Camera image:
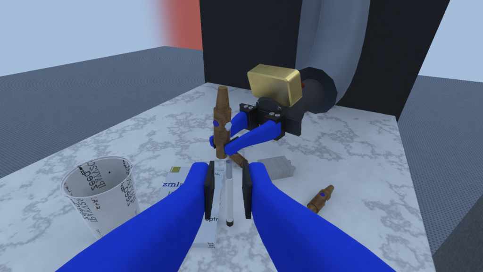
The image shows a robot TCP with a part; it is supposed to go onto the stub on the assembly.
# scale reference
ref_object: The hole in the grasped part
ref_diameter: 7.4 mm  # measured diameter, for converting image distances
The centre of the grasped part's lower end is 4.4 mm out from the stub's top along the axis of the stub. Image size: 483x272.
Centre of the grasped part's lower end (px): (221, 155)
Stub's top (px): (229, 161)
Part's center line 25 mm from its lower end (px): (222, 136)
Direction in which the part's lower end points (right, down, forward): [-0.06, 0.84, 0.53]
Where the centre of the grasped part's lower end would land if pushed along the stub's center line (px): (221, 158)
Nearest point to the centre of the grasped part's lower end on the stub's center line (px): (229, 158)
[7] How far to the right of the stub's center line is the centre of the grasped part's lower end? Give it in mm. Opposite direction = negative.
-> -7.9
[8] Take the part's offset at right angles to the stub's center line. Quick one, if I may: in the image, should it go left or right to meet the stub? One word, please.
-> right
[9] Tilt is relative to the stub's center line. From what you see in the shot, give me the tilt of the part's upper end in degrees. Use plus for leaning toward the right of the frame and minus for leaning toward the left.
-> 2°
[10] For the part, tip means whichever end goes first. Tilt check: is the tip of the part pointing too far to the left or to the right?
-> left
